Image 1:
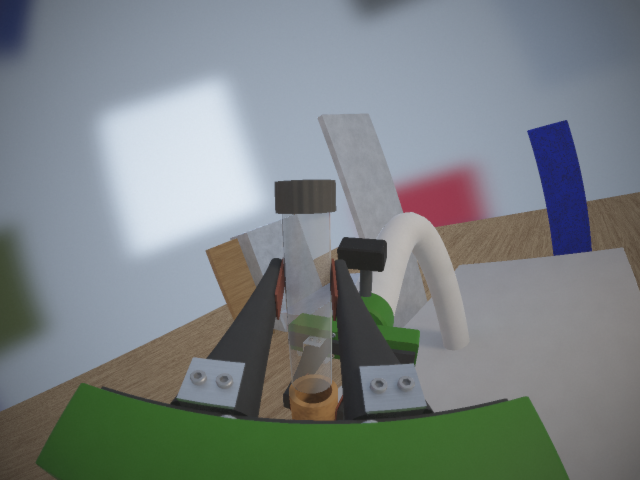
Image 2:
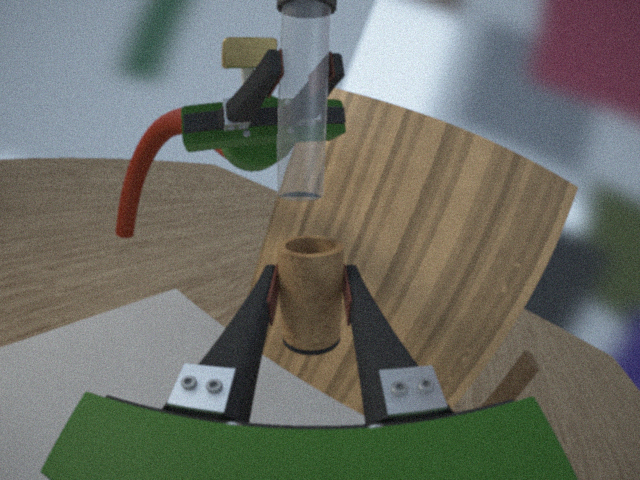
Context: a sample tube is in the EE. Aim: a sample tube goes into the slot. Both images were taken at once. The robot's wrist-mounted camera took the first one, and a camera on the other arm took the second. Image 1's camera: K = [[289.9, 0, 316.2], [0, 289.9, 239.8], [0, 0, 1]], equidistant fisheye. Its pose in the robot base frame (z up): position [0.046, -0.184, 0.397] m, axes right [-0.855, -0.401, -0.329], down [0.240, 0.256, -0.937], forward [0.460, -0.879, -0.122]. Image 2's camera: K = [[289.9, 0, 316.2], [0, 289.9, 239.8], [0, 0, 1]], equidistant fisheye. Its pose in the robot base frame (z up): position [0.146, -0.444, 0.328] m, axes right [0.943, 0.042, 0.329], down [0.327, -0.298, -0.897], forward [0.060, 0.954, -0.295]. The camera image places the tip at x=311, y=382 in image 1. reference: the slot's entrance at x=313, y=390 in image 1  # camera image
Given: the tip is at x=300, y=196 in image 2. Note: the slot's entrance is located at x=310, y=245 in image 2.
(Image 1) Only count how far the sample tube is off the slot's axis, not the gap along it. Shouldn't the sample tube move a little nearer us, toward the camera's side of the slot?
No
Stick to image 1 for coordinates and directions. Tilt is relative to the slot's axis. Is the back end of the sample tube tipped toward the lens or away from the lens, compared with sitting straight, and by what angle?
Away from the lens, 6°
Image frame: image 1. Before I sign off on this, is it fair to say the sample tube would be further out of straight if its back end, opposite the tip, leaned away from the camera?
Yes
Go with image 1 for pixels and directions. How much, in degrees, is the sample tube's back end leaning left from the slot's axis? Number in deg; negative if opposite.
0
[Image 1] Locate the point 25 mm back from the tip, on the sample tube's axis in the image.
x=310, y=346
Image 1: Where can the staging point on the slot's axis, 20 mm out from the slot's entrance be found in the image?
x=312, y=368
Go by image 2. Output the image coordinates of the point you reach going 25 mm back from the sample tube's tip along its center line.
x=301, y=147
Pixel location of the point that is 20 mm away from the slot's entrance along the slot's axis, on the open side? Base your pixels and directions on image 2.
x=310, y=204
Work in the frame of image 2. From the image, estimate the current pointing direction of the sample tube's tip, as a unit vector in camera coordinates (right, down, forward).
[-0.04, 0.92, 0.39]
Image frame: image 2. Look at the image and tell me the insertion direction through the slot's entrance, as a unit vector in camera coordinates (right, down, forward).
[0.00, 0.95, 0.30]
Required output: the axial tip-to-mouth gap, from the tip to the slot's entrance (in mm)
21.6
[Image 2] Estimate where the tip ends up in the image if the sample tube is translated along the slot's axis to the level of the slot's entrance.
x=300, y=236
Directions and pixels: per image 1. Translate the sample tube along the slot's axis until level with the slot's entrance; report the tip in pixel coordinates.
x=313, y=406
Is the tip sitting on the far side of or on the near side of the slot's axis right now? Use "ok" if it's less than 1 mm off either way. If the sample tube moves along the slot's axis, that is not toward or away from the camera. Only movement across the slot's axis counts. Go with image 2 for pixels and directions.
Far side
